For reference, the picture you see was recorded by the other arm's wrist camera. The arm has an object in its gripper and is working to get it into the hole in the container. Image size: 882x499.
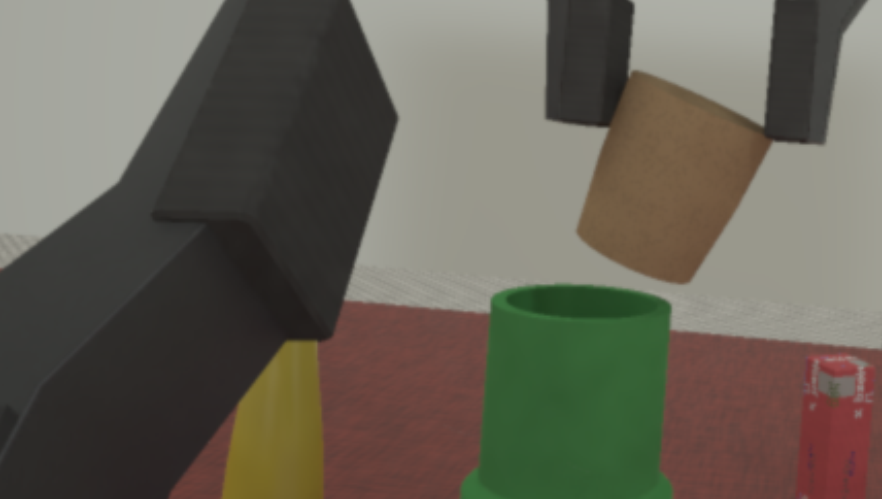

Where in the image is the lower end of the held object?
(634, 254)
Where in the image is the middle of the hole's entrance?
(582, 301)
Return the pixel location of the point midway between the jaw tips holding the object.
(689, 132)
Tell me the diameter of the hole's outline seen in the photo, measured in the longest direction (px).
152 px
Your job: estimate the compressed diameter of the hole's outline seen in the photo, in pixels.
32 px
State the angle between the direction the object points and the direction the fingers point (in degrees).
21°
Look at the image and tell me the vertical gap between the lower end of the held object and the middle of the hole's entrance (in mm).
11.3 mm
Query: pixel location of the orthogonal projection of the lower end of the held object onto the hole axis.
(586, 250)
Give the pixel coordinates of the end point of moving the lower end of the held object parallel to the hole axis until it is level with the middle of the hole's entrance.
(630, 305)
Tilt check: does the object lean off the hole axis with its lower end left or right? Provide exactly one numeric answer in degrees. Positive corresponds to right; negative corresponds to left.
-20
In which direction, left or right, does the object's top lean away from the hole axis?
Right
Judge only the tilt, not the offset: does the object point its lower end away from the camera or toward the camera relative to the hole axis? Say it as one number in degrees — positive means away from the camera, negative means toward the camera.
5
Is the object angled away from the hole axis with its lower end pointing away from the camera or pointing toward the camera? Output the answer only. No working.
Away
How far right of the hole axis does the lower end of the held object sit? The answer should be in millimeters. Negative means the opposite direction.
10.5
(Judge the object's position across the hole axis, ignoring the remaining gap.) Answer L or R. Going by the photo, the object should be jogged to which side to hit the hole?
L
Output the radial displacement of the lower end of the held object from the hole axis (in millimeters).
10.5 mm
